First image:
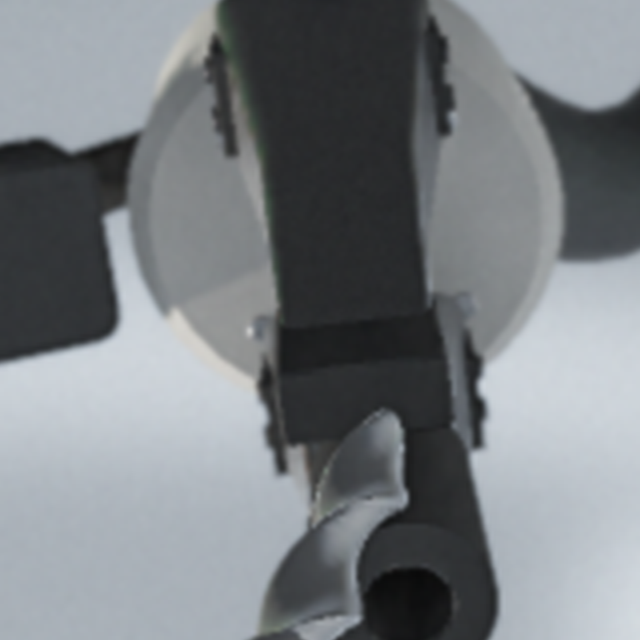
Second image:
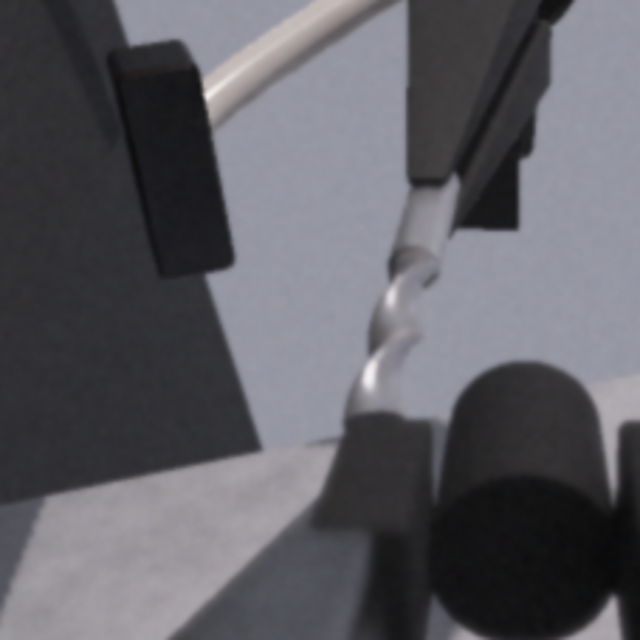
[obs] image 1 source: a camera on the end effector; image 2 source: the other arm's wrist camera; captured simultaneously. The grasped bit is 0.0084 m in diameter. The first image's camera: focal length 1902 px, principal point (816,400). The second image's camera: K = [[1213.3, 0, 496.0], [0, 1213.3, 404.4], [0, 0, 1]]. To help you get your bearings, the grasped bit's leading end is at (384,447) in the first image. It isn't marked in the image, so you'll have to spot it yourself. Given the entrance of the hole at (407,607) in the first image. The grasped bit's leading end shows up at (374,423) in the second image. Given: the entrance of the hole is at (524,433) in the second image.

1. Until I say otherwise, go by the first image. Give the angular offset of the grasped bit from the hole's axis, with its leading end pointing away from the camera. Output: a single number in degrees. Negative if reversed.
-3
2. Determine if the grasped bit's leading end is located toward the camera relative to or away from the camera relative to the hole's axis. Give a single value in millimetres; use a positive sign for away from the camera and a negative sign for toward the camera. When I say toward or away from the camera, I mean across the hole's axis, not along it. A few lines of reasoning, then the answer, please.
The first image: leading end at (384,447), hole at (407,607)
The second image: leading end at (374,423), hole at (524,433)
Let g be the gap along the axis, d the offset away from the first image's camera, and s the offset to the right in the first image
s ≈ -0.5 mm
In the first image it looks -16.1 mm out along the axis: 0.45 g + 0.89 d = -16.1
In the second image it looks -19.2 mm across the axis (right is positive): 1.0 d + 0.01 s = -19.2
Solving: g = 2.2 mm, d = -19.2 mm
Final answer: -19.2
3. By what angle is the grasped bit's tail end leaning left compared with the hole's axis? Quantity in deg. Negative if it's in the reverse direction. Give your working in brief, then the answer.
Leading end at (384,447)
30 mm back along its center line: (315,600)
If it were straight, that would be at (399,579)
The difference has a component of 86.0 px left
At about 12.11 px/mm, that's 86.0 / 12.11 = 7.1 mm
Its tail end leans asin(7.1 / 30) = 14° that way, so its leading end points right
Final answer: 14
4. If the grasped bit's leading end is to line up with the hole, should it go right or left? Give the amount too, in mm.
0.5 mm right
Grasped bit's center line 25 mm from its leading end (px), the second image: (399,324)
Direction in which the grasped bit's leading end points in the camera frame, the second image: [-0.06, 0.56, -0.83]
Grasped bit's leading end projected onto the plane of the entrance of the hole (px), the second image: (371,430)
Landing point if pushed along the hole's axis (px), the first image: (382,438)
